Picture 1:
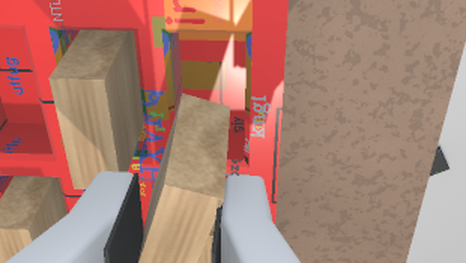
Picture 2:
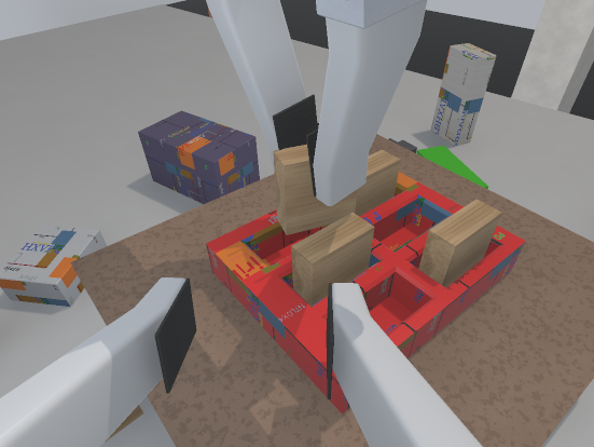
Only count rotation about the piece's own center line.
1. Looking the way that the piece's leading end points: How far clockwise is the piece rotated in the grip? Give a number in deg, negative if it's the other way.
18

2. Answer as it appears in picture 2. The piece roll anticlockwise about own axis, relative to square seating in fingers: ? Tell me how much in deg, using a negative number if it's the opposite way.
-18
